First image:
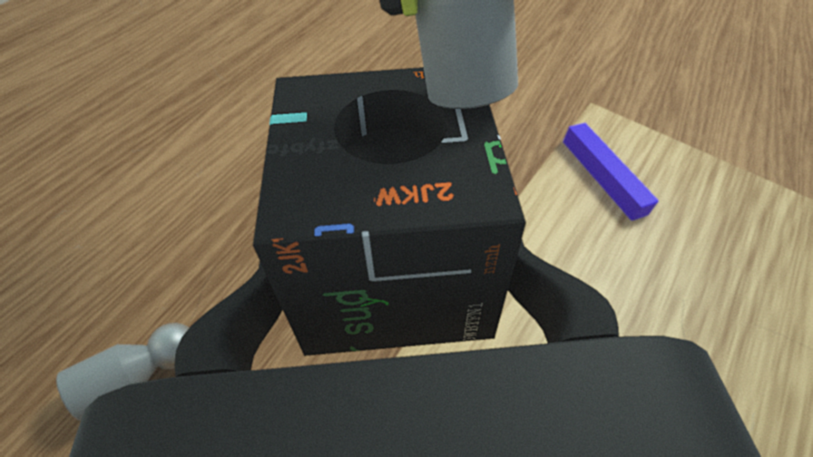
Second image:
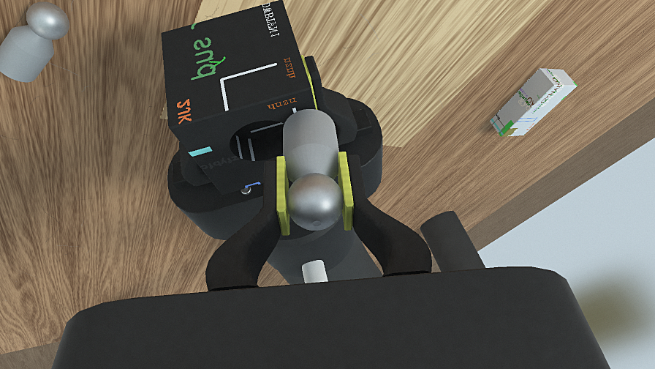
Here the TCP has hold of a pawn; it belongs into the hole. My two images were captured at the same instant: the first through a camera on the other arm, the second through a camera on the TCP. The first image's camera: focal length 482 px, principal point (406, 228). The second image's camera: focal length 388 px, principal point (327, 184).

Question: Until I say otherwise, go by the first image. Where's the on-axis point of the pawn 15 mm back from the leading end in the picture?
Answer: (464, 14)
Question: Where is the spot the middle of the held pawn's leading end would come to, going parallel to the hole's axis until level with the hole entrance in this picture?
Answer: (471, 106)
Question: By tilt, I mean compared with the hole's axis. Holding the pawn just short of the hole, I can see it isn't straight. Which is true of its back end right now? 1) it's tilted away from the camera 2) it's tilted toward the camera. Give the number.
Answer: 1
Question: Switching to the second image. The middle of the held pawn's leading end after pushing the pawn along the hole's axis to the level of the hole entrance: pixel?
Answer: (306, 122)
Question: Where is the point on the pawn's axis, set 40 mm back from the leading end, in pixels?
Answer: (316, 217)
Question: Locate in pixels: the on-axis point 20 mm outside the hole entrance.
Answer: (272, 188)
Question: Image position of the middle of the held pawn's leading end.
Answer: (309, 130)
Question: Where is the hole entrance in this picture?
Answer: (262, 142)
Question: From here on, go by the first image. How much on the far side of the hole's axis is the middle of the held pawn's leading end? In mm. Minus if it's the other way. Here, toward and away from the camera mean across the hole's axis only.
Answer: 6
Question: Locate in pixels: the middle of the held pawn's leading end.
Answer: (472, 91)
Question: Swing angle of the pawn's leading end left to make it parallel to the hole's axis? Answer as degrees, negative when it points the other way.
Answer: 10
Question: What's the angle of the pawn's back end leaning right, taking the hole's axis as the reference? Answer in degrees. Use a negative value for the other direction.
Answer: -10
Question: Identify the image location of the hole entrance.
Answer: (390, 124)
